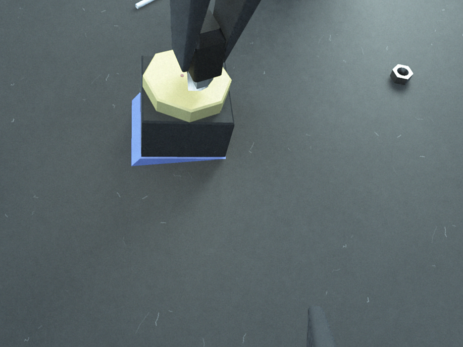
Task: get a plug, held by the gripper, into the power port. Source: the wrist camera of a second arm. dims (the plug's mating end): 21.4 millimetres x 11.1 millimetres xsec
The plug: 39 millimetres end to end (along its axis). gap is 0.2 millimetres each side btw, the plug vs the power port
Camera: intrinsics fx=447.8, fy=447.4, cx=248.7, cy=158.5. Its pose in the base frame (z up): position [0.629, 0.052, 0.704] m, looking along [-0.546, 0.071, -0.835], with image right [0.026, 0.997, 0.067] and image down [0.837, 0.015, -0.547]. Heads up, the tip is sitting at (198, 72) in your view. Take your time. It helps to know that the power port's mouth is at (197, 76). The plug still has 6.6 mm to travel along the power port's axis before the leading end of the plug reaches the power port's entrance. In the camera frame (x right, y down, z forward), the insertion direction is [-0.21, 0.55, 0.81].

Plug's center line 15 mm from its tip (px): (199, 53)
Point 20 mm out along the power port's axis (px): (201, 50)
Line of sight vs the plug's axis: 40.5°
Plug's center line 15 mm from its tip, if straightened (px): (201, 52)
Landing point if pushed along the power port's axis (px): (197, 80)
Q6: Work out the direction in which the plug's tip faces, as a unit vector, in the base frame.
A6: [-0.06, -0.07, -1.00]
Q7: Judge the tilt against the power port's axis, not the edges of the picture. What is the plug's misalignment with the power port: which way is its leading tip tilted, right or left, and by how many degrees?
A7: Right, 4.1 degrees
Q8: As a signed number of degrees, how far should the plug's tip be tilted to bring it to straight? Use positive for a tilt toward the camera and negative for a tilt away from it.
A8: +4.7°
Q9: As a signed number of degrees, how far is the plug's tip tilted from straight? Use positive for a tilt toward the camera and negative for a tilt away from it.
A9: -4.7°
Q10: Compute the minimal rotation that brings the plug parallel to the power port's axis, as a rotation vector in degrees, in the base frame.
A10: [-4, -4, 1]
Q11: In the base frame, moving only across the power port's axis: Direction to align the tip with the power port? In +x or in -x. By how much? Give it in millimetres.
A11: -x, 3.2 mm
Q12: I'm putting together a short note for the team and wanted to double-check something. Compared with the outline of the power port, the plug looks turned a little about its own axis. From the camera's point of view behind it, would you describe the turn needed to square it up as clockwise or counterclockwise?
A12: Clockwise
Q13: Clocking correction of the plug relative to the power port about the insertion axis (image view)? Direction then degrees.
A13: CW 18.8 deg
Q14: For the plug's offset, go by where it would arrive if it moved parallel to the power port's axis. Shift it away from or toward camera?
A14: Away
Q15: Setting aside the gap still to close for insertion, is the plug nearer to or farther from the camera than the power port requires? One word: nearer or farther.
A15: nearer
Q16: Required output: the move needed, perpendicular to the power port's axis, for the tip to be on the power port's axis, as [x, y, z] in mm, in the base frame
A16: [-3.2, -0.1, 0.0]
